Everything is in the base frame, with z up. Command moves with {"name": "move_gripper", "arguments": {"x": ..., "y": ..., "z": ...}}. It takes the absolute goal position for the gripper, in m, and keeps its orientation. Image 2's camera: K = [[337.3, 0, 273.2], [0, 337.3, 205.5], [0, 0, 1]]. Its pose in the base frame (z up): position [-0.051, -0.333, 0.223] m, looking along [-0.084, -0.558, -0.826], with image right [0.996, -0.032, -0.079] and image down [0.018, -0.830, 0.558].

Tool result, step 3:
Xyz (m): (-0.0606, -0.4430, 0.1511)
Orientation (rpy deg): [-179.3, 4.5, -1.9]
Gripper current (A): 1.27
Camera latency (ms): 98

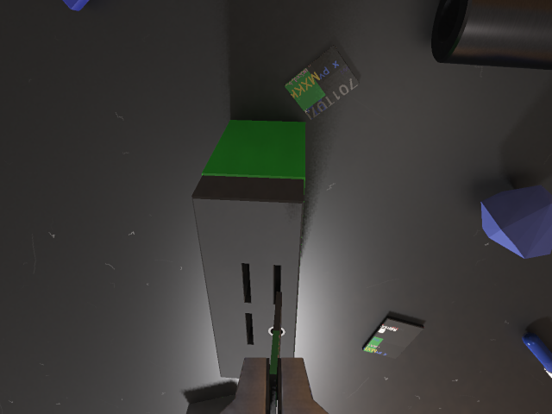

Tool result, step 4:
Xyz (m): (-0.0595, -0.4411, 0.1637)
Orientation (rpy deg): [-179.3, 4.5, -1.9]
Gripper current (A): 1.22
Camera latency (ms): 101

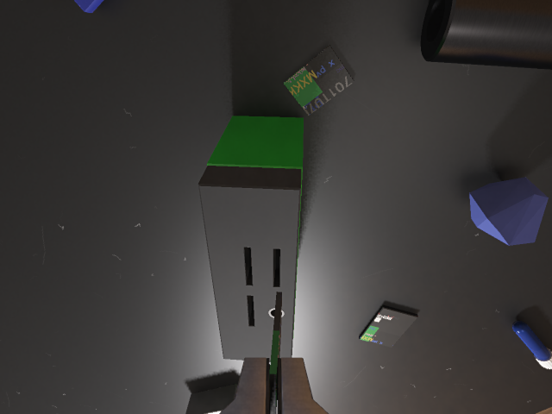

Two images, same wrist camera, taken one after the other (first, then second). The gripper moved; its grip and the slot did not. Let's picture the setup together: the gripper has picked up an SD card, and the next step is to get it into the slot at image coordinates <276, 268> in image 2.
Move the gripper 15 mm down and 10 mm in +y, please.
{"name": "move_gripper", "arguments": {"x": -0.0595, "y": -0.4311, "z": 0.1487}}

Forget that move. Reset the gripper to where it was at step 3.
{"name": "move_gripper", "arguments": {"x": -0.0606, "y": -0.4430, "z": 0.1511}}

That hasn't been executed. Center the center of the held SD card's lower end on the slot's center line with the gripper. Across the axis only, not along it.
{"name": "move_gripper", "arguments": {"x": -0.0629, "y": -0.4488, "z": 0.1637}}
